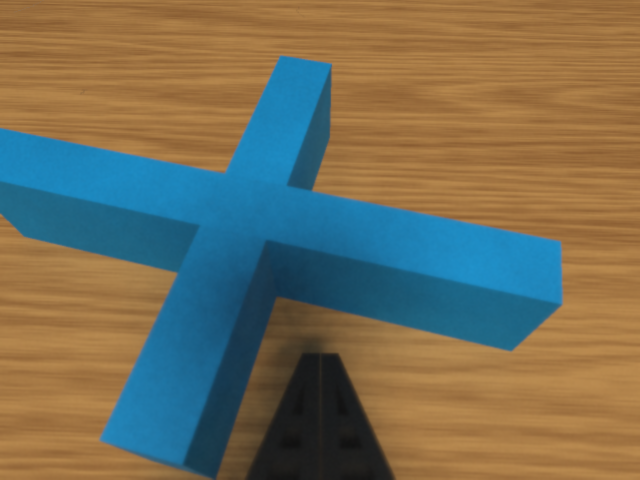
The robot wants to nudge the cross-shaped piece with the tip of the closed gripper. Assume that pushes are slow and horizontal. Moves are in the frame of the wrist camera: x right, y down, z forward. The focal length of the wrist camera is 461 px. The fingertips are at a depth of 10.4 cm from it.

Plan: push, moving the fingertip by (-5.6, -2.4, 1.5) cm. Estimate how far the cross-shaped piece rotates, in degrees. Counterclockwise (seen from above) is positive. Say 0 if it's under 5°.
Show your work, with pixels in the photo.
The push goes from (320, 382) to (104, 271).
In the photo, it goes mostly left.
The center of mass is at (252, 238).
The push's line passes below the center of mass.
Pushing left, below the center of mass, turns it clockwise.
Answer: -38

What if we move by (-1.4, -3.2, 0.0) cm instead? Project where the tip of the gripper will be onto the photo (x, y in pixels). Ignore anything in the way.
(259, 239)

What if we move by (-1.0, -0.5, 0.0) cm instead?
(276, 360)

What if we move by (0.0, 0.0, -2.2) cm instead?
(320, 423)

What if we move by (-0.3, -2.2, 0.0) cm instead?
(308, 285)

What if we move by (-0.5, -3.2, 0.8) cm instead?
(301, 240)
